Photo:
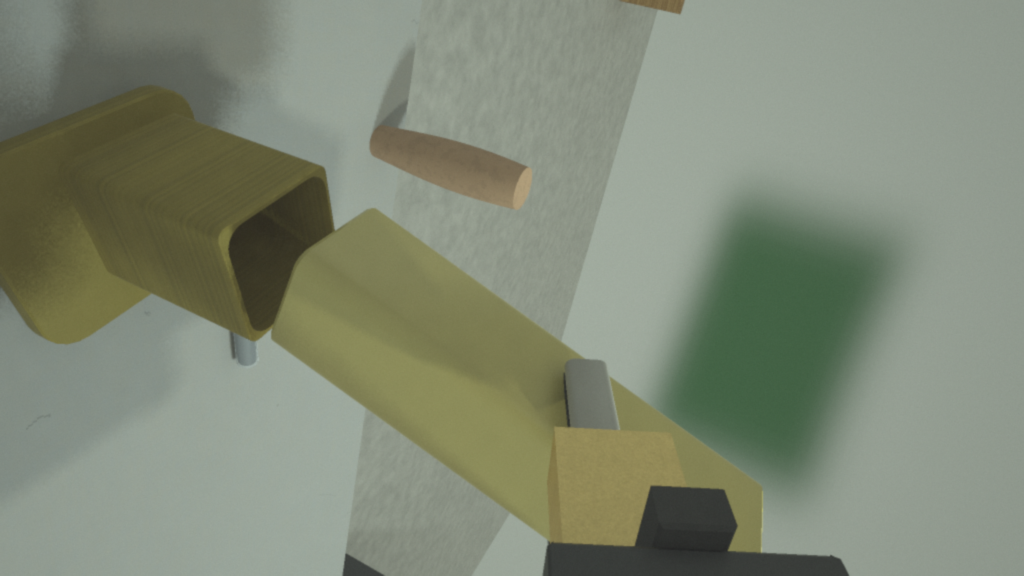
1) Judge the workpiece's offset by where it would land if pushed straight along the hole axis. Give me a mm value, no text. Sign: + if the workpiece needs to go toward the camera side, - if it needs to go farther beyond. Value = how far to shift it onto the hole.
-7.0
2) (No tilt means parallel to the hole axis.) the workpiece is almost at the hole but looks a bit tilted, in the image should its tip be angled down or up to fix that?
its tip should be angled down.
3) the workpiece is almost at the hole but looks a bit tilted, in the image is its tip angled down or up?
its tip is angled up.
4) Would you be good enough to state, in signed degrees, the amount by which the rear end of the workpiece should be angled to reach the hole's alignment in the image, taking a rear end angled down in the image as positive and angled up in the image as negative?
-13°
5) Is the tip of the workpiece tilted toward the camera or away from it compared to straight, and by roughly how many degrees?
Toward the camera, 17°
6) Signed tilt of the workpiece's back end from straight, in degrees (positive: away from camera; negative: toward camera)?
+17°
